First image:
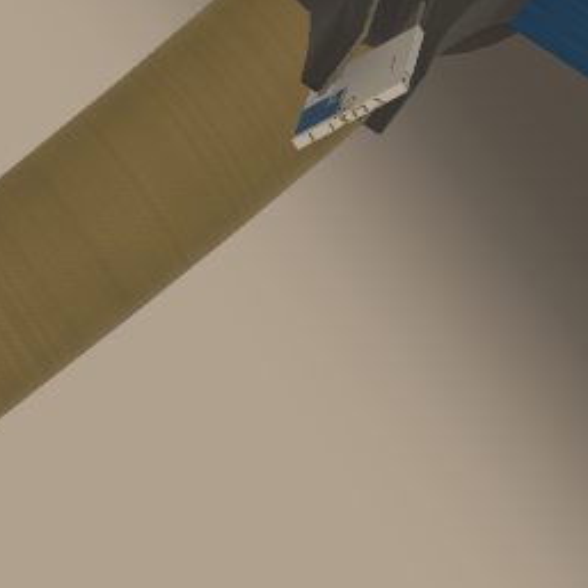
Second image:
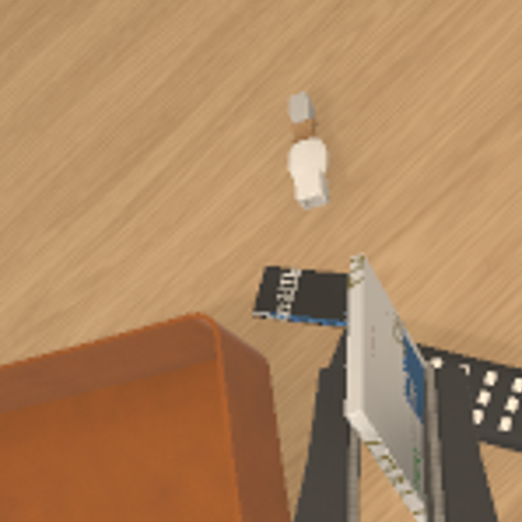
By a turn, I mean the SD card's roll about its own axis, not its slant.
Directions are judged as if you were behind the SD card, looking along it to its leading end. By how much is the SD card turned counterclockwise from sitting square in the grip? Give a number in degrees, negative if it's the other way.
24
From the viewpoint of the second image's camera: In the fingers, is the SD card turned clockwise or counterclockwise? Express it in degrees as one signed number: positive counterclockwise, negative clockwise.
24
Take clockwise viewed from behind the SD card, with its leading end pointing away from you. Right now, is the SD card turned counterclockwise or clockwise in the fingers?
counterclockwise
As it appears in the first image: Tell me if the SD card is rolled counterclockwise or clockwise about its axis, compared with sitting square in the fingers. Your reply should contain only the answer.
clockwise
